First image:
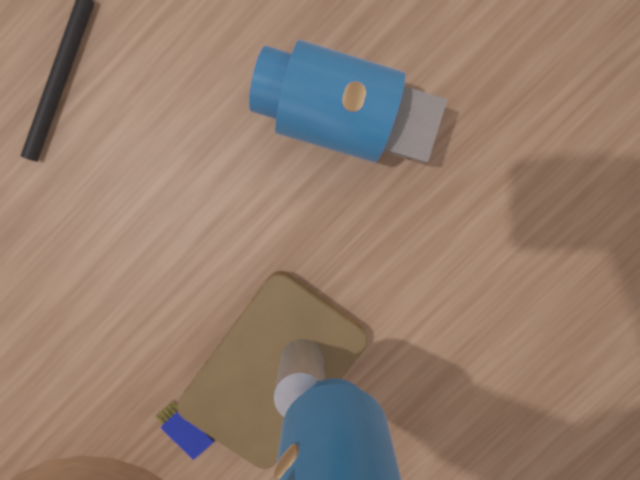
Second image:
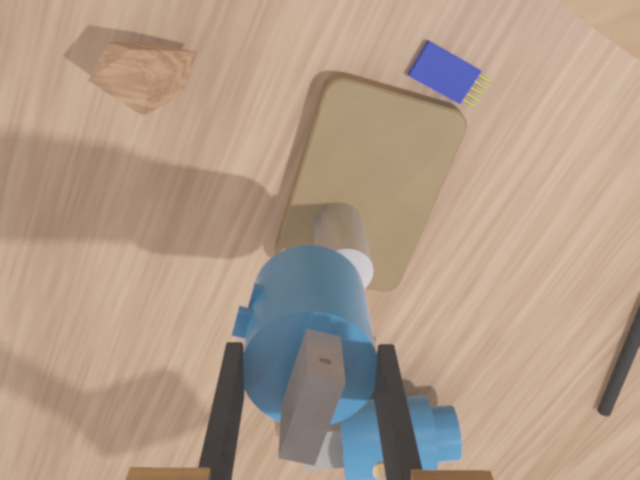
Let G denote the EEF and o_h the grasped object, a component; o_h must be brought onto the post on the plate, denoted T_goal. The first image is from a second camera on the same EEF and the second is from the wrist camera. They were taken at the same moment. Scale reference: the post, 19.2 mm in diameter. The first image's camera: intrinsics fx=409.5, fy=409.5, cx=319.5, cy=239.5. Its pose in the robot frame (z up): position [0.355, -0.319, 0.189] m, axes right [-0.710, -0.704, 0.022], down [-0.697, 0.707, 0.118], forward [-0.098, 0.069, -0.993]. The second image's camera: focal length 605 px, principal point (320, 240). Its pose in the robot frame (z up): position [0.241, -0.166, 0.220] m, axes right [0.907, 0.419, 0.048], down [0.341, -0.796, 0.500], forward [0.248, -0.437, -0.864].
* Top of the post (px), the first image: (299, 397)
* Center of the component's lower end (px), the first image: (333, 408)
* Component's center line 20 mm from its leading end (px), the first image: (335, 448)
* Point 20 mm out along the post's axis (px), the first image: (298, 428)
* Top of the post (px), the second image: (345, 272)
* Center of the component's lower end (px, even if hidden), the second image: (308, 279)
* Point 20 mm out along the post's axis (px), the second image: (350, 307)
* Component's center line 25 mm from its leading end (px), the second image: (309, 316)
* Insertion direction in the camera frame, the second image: [-0.05, -0.50, 0.86]
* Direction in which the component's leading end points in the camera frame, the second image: [-0.03, -0.39, 0.92]
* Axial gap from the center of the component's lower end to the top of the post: 2 mm
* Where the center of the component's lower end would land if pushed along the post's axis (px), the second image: (308, 276)
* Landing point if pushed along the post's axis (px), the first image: (333, 406)
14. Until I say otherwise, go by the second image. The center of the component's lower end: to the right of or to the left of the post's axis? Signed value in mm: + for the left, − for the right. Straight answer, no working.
13
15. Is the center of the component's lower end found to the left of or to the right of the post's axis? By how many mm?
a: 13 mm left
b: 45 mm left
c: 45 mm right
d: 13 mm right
a
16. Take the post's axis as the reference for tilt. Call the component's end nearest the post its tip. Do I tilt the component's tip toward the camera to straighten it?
Yes.
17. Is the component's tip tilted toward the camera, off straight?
No.
